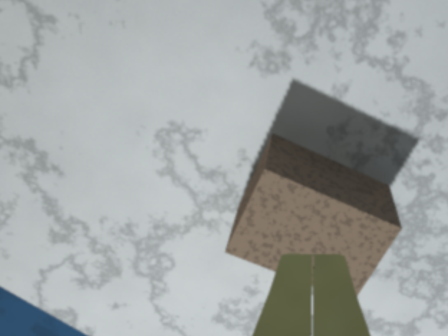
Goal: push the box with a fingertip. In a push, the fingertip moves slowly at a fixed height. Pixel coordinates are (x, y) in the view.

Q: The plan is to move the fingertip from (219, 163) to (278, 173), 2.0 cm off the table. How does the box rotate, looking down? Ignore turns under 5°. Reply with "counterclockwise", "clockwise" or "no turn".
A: clockwise
